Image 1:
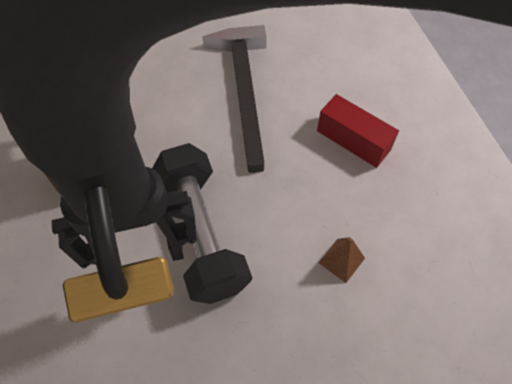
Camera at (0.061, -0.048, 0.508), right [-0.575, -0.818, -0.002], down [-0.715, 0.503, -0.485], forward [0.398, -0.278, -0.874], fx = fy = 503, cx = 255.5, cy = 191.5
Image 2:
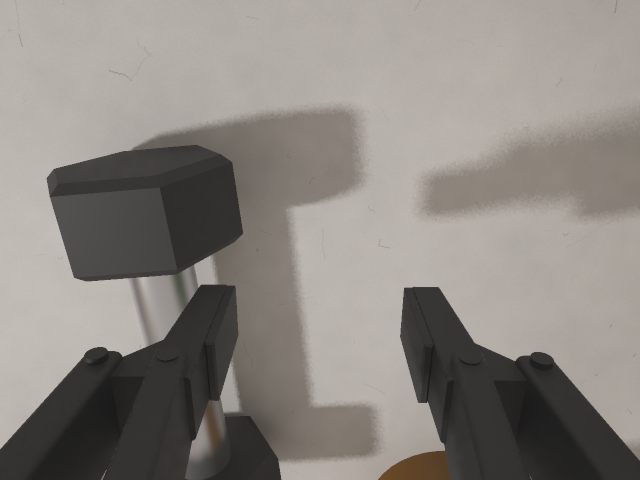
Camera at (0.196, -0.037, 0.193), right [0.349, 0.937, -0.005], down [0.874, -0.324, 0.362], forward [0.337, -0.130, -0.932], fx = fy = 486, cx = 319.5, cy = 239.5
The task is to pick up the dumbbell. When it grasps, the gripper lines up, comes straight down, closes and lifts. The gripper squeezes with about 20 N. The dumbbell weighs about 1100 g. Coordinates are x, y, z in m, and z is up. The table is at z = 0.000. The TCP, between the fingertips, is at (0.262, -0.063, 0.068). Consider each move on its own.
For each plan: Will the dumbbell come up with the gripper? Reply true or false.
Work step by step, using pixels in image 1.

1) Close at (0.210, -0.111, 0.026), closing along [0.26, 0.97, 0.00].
Open fingertips: (199, 296) and (245, 280)
Their height above the table: 0.026 m
Way in: a finger hits the dumbbell at (197, 291).
Answer: false

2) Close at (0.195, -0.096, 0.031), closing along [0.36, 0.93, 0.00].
Open fingertips: (193, 314) and (242, 302)
Their height above the table: 0.031 m
Way in: clear.
Between the pads: nothing. They close 0.005 m to the side of it.
Answer: false

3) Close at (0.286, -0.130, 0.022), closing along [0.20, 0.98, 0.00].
Open fingertips: (177, 232) and (219, 215)
Their height above the table: 0.022 m
Way in: clear.
The fingers overlap it by 0.018 m from their tips.
Width at the pads: 0.024 m
Once gripped, the pads press on it head-on.
Weight: about 1100 g
Center of mass: (198, 220), 0.001 m horizontally from the middle of where it's gripped
The pads can hold that.
Answer: true

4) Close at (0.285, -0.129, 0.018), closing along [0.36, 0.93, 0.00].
Open fingertips: (176, 231) and (220, 221)
Their height above the table: 0.018 m
Way in: clear.
The fingers overlap it by 0.022 m from their tips.
Width at the pads: 0.025 m
Once gripped, the pads press on it about 5° from head-on.
Weight: about 1100 g
Center of mass: (198, 220), 0.002 m horizontally from the middle of where it's gripped
The pads can hold that.
Answer: true

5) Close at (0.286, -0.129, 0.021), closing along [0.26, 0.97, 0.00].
Open fingertips: (176, 232) and (219, 218)
Their height above the table: 0.021 m
Way in: clear.
The fingers overlap it by 0.019 m from their tips.
Width at the pads: 0.023 m
Once gripped, the pads press on it head-on.
Weight: about 1100 g
Center of mass: (198, 220), 0.001 m horizontally from the middle of where it's gripped
The pads can hold that.
Answer: true

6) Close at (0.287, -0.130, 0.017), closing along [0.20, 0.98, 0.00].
Open fingertips: (177, 233) and (219, 217)
Their height above the table: 0.017 m
Way in: clear.
The fingers overlap it by 0.023 m from their tips.
Width at the pads: 0.024 m
Once gripped, the pads press on it head-on.
Weight: about 1100 g
Center of mass: (198, 220), 0.000 m horizontally from the middle of where it's gripped
The pads can hold that.
Answer: true
